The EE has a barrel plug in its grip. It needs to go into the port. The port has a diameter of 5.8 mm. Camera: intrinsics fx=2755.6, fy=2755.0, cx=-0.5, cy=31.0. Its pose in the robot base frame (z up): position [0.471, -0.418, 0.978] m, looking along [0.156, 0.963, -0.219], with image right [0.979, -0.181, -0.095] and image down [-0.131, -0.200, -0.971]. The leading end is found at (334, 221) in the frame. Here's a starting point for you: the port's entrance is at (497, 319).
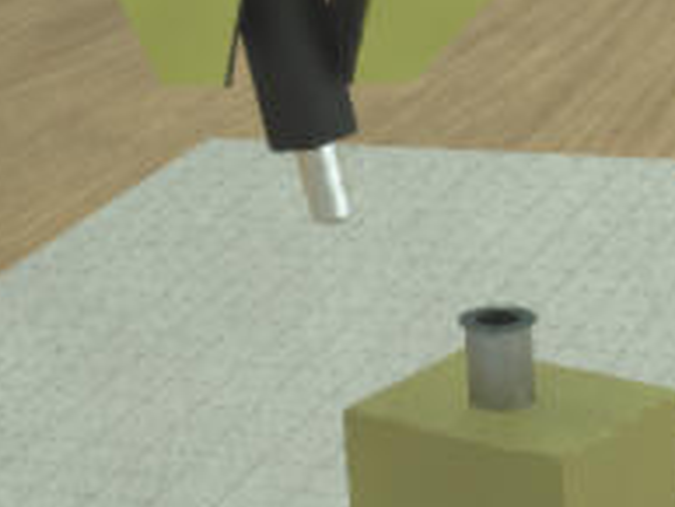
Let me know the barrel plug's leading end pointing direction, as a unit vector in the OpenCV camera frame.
[0.25, 0.96, 0.13]
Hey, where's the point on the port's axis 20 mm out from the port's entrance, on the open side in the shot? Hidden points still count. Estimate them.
(488, 170)
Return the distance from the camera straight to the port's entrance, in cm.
36.3 cm
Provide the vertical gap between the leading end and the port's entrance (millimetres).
16
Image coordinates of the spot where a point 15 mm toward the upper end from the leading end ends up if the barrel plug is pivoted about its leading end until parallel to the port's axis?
(326, 107)
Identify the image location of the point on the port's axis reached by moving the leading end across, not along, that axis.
(490, 203)
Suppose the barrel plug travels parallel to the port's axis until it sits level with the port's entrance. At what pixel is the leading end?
(342, 336)
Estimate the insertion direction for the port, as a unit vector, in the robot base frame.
[0.00, 0.00, -1.00]
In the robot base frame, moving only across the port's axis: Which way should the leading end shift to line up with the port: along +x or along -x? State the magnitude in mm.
20 mm +x
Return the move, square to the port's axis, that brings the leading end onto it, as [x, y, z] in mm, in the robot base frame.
[20.1, -2.4, 0.0]
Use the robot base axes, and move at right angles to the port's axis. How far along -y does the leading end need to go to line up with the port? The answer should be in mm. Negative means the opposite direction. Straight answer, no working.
2
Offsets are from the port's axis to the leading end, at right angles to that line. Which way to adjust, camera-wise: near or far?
Far.
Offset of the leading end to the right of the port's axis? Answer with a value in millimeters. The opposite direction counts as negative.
-20
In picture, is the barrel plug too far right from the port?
No
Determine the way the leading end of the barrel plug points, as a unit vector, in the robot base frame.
[0.14, -0.11, -0.98]
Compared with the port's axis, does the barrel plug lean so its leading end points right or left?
right
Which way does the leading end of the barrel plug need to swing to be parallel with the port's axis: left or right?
left
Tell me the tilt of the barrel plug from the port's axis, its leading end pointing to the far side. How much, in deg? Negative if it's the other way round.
-4
